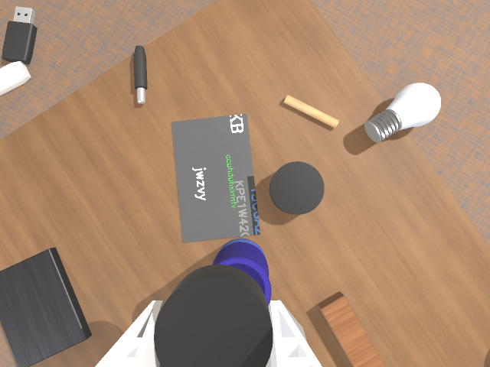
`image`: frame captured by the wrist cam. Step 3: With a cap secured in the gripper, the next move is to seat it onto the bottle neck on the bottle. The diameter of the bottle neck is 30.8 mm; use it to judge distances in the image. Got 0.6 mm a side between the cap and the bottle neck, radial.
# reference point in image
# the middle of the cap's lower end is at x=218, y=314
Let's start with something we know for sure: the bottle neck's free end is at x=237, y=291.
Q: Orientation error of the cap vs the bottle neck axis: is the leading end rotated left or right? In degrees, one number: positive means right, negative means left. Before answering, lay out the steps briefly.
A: Leading end at x=218, y=314
10 mm back along its center line: x=215, y=326
If it were straight, that would be at x=215, y=325
The difference has a component of 0.3 px right
At about 3.18 px/mm, that's 0.3 / 3.18 = 0.1 mm
Its rear end leans asin(0.1 / 10) = 1° that way, so its leading end points left
=> -1
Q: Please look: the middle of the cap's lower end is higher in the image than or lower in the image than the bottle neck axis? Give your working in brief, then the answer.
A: Leading end at x=218, y=314, bottle neck at x=237, y=291
Gap along the axis ≈ 36.2 mm
Pushed straight on, it lands at x=225, y=289
Its miss has a component of 2.3 px up in the image
Scale that way ≈ 2.25 px/mm
Offset = 2.3 / 2.25 = 1.0 mm
=> Higher
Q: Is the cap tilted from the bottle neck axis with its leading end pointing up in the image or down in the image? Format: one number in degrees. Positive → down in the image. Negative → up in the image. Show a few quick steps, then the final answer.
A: Leading end at x=218, y=314
10 mm back along its center line: x=215, y=326
If it were straight, that would be at x=215, y=325
The difference has a component of 1.6 px down in the image
At about 3.28 px/mm, that's 1.6 / 3.28 = 0.5 mm
Its rear end leans asin(0.5 / 10) = 3° that way, so its leading end points up in the image
=> -3
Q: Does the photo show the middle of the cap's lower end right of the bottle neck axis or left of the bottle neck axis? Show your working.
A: Leading end at x=218, y=314, bottle neck at x=237, y=291
Gap along the axis ≈ 36.2 mm
Pushed straight on, it lands at x=225, y=289
Its miss has a component of 12.1 px left
Scale that way ≈ 2.2 px/mm
Offset = 12.1 / 2.2 = 5.5 mm
=> Left
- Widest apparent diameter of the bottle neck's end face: 66 px
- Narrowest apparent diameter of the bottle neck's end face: 65 px
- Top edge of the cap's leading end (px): x=218, y=264
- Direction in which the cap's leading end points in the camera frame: [0.00, 0.03, 1.00]
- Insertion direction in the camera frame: [0.01, 0.08, 1.00]
